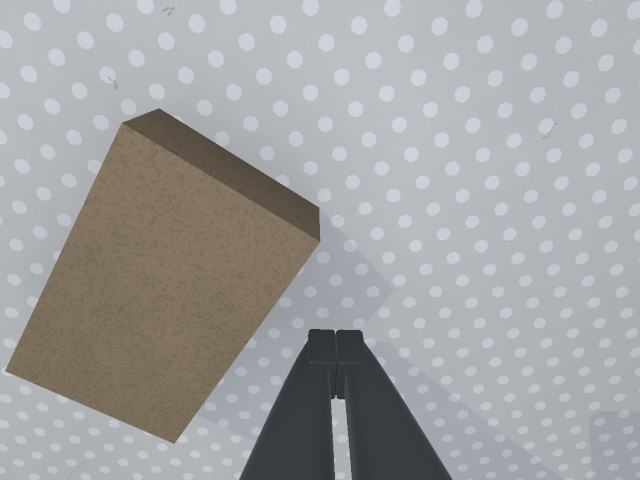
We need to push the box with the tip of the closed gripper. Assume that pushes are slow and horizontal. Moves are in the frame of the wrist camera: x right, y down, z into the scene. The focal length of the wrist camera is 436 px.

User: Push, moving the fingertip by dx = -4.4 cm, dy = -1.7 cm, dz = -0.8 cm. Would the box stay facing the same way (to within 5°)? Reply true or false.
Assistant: true
